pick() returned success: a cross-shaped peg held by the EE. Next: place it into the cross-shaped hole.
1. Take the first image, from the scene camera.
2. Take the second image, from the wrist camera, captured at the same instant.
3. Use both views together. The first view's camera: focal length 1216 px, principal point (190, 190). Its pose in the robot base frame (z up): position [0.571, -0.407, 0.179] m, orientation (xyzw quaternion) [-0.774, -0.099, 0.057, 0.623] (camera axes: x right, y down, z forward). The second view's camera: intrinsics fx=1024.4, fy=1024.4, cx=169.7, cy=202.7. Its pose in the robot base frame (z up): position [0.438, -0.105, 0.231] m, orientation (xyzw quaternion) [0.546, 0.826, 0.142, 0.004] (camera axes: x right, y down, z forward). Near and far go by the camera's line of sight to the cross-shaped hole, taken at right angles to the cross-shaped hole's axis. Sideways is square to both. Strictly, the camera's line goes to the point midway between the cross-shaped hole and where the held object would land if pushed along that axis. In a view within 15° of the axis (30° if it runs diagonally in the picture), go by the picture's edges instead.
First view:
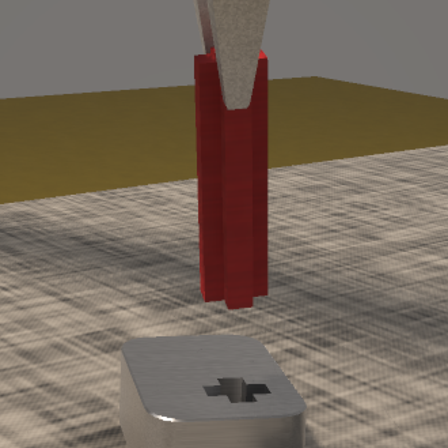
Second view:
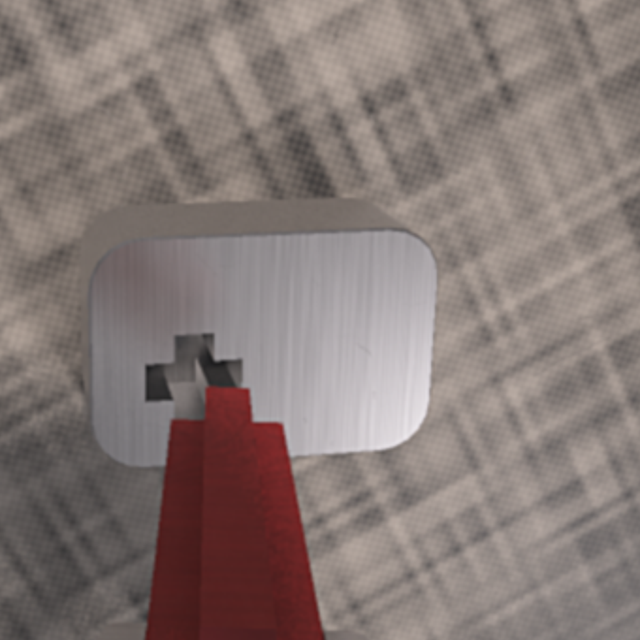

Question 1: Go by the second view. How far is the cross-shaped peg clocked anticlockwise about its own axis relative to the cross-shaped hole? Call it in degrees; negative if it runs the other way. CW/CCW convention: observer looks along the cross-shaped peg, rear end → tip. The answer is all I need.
-1.2
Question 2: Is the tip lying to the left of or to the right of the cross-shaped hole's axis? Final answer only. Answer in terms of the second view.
right
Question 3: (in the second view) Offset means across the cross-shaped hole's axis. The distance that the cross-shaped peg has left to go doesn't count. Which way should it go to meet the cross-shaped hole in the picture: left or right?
Left
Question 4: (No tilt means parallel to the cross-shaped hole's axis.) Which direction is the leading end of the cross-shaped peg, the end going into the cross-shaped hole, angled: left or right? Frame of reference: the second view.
right
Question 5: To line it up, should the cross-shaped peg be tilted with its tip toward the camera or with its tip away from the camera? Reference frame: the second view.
Tilt it 9.5° with its tip toward the camera.
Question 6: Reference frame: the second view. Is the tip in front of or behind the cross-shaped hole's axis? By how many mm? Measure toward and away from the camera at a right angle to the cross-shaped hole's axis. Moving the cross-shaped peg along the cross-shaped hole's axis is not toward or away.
in front, 2.1 mm
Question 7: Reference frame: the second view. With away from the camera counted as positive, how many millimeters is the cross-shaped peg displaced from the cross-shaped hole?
-2.1 mm
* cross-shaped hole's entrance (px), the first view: (236, 389)
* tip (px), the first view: (234, 292)
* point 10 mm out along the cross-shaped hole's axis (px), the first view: (238, 361)
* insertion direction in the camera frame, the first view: [-0.04, 0.98, 0.22]
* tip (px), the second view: (226, 441)
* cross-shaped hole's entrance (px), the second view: (194, 380)
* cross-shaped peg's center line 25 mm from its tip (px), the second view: (228, 499)
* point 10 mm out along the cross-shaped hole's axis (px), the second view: (202, 400)
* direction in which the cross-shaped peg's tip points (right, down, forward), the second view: [0.04, -0.14, 0.99]
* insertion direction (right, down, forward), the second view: [-0.15, -0.24, 0.96]
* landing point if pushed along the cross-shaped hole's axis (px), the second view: (195, 370)
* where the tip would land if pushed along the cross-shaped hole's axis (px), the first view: (229, 389)
